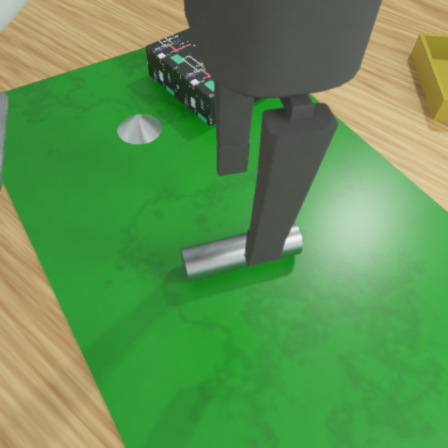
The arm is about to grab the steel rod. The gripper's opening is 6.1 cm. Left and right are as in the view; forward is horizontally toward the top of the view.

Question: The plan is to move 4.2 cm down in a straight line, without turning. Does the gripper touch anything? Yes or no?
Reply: No
